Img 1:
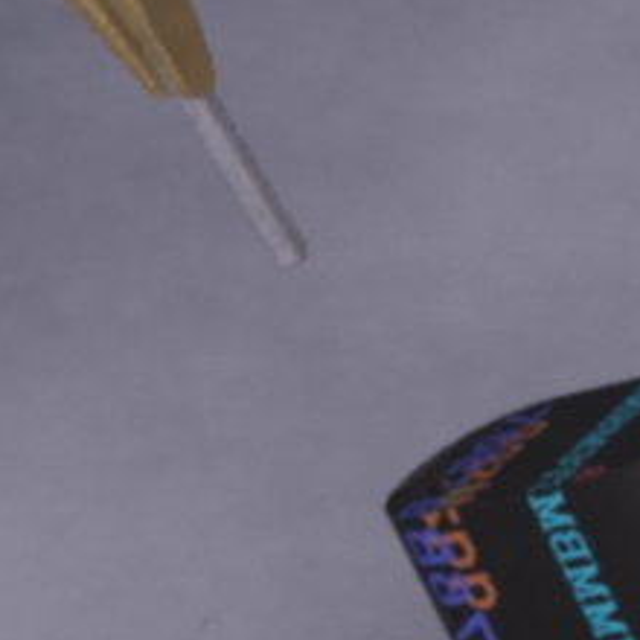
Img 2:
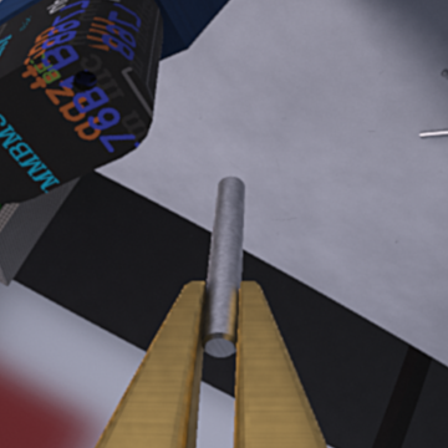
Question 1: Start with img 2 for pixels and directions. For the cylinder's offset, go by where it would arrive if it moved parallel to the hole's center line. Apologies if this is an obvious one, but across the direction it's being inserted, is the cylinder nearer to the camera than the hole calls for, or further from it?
further
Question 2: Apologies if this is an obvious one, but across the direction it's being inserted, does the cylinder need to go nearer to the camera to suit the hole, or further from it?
nearer
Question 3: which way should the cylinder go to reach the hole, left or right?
left
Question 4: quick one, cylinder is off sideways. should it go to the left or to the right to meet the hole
to the left
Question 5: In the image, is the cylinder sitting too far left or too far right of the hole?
Right
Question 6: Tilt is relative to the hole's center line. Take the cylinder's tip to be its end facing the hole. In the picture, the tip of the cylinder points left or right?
right
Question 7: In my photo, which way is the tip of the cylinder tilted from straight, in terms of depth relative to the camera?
Away from the camera
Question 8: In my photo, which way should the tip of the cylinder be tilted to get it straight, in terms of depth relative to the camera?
Toward the camera
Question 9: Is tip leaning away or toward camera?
away
